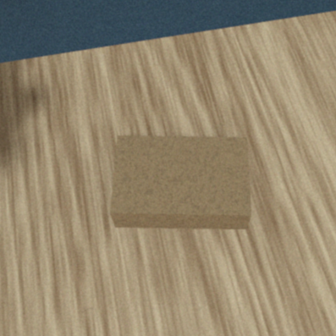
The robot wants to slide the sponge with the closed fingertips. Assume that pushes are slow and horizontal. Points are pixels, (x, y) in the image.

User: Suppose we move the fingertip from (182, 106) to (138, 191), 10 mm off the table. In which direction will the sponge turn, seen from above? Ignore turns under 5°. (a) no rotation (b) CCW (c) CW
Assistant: b

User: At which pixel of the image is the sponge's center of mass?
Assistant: (181, 182)

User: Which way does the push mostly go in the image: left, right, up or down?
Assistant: down
